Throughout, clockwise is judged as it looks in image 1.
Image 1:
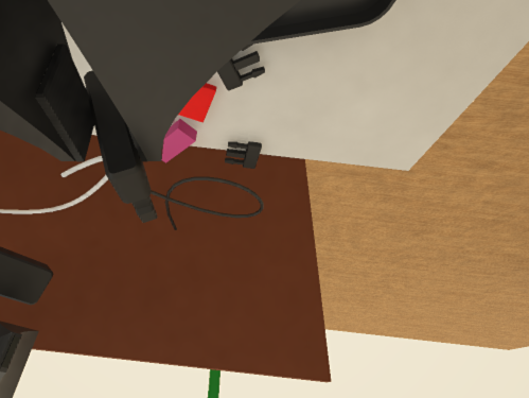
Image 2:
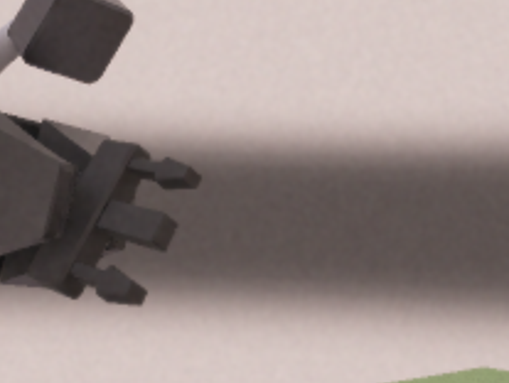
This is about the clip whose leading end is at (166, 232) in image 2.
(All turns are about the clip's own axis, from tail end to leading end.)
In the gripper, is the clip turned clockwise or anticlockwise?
anticlockwise
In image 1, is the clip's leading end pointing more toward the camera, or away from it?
away
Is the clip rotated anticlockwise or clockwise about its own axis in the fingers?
anticlockwise
